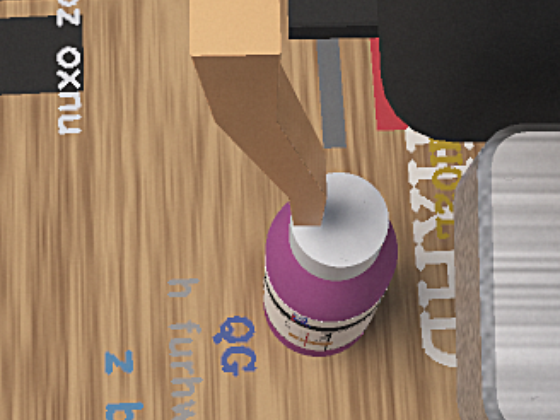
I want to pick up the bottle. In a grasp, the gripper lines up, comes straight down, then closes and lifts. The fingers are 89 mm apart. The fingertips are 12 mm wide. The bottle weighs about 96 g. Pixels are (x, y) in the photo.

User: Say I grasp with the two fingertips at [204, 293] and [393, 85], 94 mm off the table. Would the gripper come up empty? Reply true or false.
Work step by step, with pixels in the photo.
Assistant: Way in: clear.
The fingers overlap it by 23 mm from their tips.
They only catch its edge, so the first finger pushes it aside.
Answer: true
